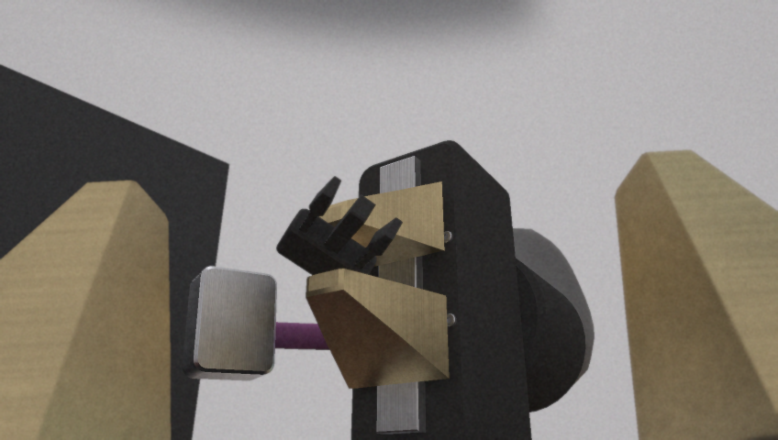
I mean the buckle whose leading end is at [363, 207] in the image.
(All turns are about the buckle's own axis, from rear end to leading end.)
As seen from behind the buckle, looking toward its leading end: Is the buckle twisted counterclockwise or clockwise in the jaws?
counterclockwise

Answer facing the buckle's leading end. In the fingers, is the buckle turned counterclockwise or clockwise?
clockwise

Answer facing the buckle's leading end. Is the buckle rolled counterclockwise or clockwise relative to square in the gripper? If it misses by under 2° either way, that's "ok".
clockwise

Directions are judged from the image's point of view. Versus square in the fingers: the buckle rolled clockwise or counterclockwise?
clockwise
